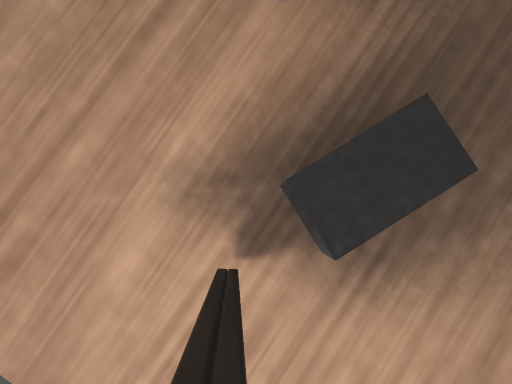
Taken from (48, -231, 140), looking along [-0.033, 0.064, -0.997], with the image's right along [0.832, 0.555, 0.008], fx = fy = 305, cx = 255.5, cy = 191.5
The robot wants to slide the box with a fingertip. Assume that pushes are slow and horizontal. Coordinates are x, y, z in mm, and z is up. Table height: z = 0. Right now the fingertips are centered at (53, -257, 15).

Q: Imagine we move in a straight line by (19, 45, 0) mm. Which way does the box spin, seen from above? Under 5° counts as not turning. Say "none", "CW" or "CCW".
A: none

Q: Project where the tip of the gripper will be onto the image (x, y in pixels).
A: (326, 209)

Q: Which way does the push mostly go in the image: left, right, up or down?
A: right

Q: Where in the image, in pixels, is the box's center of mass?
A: (370, 178)

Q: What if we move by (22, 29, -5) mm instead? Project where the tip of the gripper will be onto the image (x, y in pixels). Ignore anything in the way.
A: (310, 244)

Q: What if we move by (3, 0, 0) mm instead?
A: (234, 281)

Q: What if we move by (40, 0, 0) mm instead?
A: (312, 333)
